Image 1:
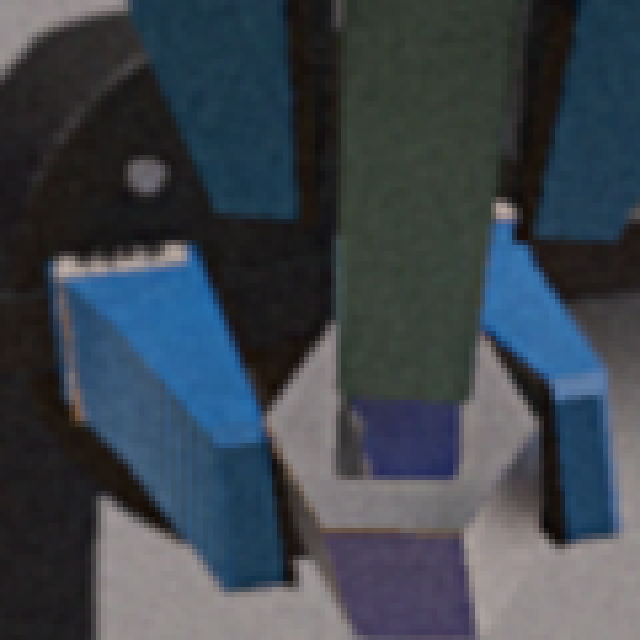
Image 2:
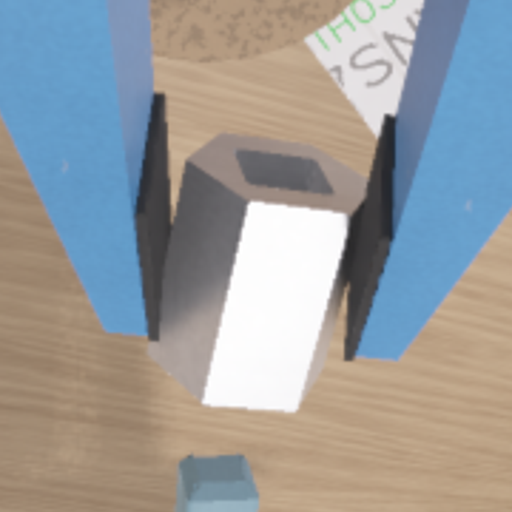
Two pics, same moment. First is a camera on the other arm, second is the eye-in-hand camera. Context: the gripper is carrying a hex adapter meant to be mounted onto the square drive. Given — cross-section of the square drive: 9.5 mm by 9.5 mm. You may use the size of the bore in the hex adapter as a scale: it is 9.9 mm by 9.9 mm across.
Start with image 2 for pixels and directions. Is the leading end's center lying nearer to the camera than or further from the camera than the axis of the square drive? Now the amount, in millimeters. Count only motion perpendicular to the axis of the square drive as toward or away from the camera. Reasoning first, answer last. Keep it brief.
Image 2: leading end at (235, 363), square drive at (219, 468)
Image 1: leading end at (399, 421), square drive at (406, 353)
Let g be the gap along the axis, d the offset away from image 2's camera, and s the offset to the right in image 2
s ≈ 0.9 mm
In image 2 it looks 12.6 mm out along the axis: 0.82 g + 0.57 d = 12.6
In image 1 it looks 5.4 mm out along the axis: 0.51 g + 0.84 d - 0.19 s = 5.4
Solving: g = 18.6 mm, d = -4.7 mm
Answer: nearer, 4.7 mm
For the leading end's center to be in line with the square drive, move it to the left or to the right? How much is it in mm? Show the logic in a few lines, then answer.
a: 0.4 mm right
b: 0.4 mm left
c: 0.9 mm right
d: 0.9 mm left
Leading end at (235, 363), square drive at (219, 468)
Gap along the axis ≈ 18.5 mm
Pushed straight on, it lands at (224, 489)
Its miss has a component of 6.6 px to the right
Scale that way ≈ 7.73 px/mm
Offset = 6.6 / 7.73 = 0.9 mm
Answer: d
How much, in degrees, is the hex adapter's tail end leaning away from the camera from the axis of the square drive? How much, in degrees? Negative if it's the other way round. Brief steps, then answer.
Leading end at (235, 363)
20 mm back along its center line: (272, 214)
If it were straight, that would be at (250, 208)
The difference has a component of 2.6 px nearer to the camera
At about 3.3 px/mm, that's 2.6 / 3.3 = 0.8 mm
Its tail end leans asin(0.8 / 20) = 2° that way, so its leading end points further from the camera
Answer: -2
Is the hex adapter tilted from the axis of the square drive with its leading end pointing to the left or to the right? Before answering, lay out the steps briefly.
Leading end at (235, 363)
20 mm back along its center line: (272, 214)
If it were straight, that would be at (250, 208)
The difference has a component of 22.7 px to the right
At about 8.97 px/mm, that's 22.7 / 8.97 = 2.5 mm
Its tail end leans asin(2.5 / 20) = 7° that way, so its leading end points to the left
Answer: left
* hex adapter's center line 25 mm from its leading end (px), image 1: (422, 541)
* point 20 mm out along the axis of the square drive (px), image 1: (396, 483)
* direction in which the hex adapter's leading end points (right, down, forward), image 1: [-0.12, -0.50, -0.86]
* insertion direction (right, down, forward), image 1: [0.00, -0.55, -0.83]
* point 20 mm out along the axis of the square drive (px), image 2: (231, 334)
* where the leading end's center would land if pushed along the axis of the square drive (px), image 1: (407, 297)
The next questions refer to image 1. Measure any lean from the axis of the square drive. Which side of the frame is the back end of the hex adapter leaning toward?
Right
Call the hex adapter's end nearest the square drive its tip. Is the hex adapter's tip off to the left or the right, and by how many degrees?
The left, 7°
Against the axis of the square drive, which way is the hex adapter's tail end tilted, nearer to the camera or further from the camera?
further
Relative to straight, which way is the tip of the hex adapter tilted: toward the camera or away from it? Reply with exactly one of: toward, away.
toward
